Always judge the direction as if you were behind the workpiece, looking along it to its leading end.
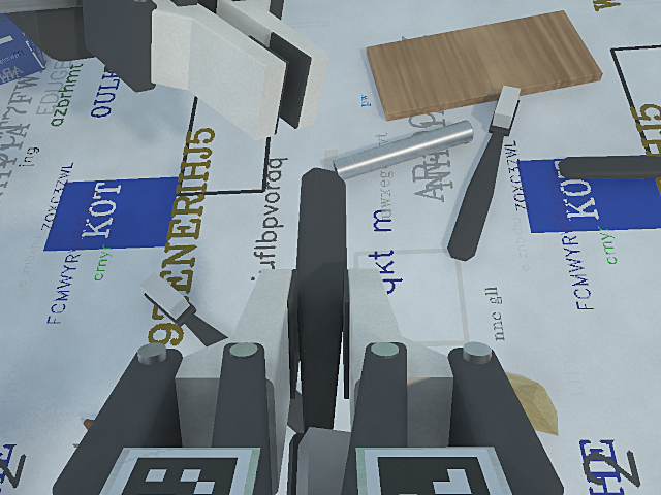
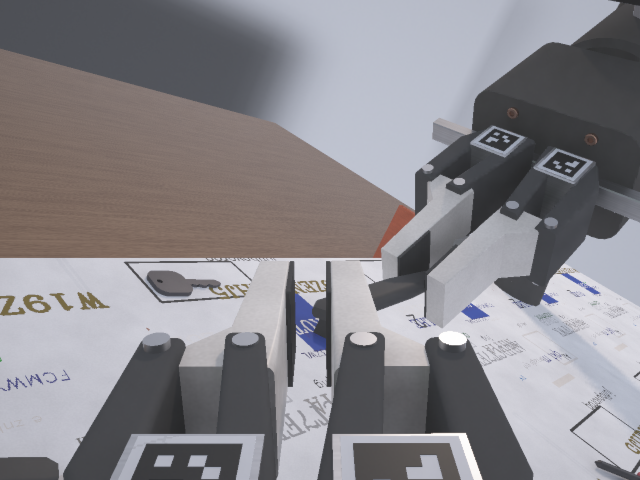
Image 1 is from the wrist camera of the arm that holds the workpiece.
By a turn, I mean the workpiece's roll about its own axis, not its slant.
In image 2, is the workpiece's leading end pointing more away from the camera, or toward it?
toward
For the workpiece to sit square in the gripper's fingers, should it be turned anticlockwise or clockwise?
anticlockwise
